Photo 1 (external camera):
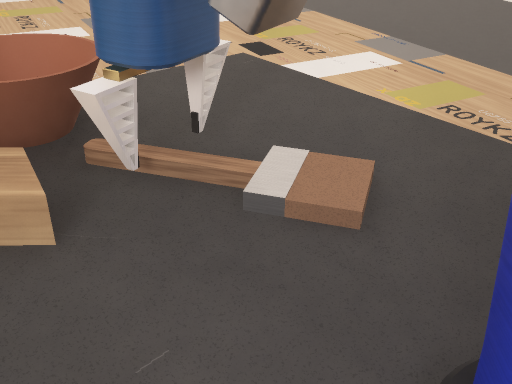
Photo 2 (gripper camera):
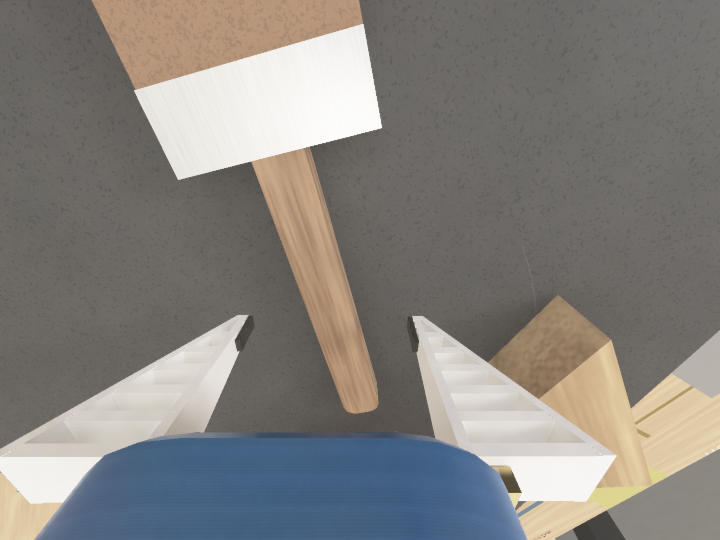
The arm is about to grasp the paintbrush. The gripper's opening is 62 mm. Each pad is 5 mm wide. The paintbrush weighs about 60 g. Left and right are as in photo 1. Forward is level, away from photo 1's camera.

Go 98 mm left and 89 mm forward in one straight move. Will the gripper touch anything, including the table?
Yes.
